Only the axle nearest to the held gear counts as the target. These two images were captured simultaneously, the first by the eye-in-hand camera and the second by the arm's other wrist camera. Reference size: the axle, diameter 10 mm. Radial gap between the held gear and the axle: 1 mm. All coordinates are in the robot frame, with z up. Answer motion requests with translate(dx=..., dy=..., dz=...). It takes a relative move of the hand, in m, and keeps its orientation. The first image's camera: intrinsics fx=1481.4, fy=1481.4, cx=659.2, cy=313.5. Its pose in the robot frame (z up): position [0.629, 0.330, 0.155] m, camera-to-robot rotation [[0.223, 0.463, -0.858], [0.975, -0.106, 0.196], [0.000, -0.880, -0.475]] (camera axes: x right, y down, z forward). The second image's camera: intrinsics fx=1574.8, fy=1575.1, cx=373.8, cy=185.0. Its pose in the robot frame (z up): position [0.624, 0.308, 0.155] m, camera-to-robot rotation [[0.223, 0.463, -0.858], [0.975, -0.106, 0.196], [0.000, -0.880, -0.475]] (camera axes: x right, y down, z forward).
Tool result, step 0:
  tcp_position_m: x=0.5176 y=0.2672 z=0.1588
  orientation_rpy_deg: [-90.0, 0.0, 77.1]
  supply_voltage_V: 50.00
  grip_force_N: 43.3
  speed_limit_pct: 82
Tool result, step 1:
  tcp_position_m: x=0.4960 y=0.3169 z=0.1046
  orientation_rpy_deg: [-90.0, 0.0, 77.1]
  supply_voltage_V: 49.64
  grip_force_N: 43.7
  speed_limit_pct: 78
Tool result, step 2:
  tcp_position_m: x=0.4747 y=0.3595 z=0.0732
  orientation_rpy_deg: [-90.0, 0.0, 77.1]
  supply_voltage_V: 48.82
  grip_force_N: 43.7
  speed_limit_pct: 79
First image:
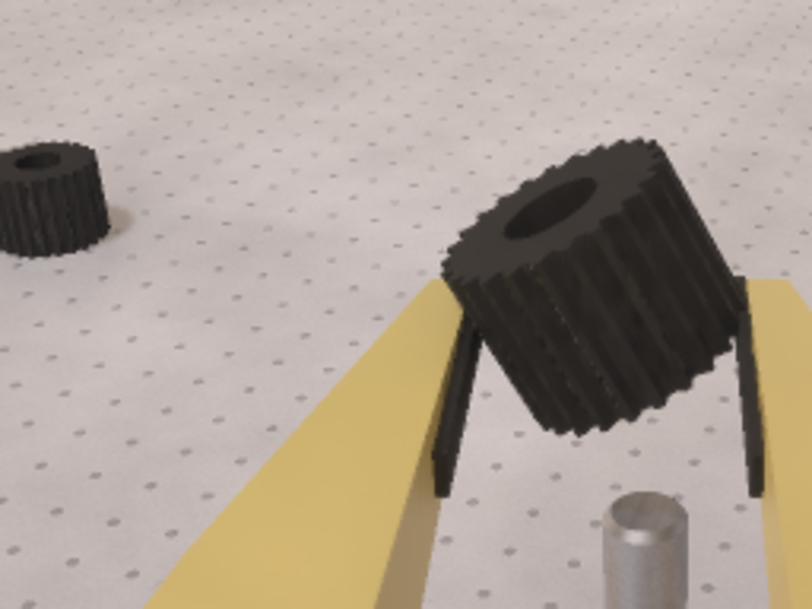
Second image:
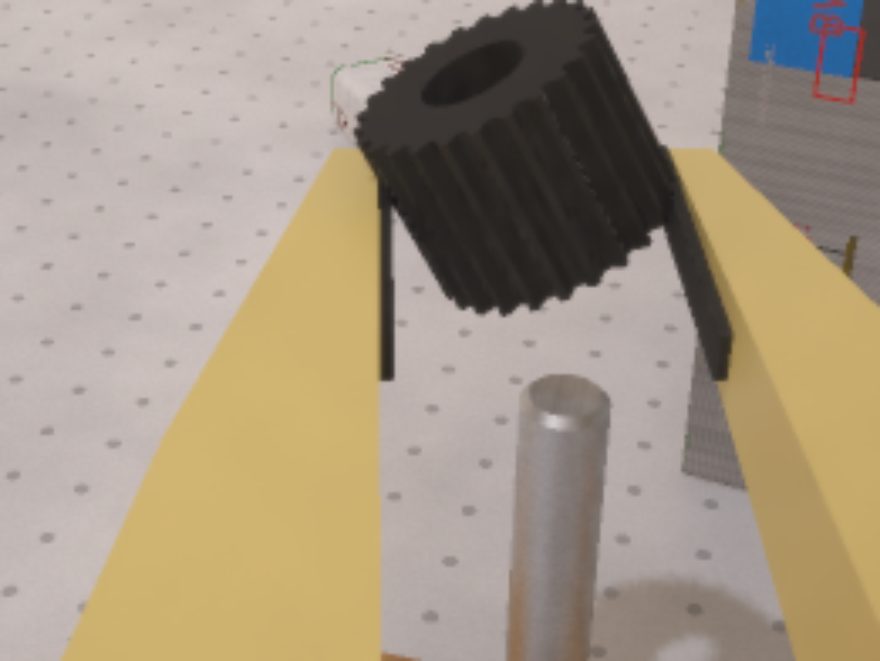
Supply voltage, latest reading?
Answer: 48.82 V
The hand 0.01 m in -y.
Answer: translate(dx=0.0000, dy=-0.0100, dz=0.0000)
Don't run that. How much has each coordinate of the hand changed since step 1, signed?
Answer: x=-0.0213 y=0.0426 z=-0.0314
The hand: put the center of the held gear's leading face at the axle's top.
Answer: translate(dx=0.0101, dy=-0.0016, dz=-0.0146)
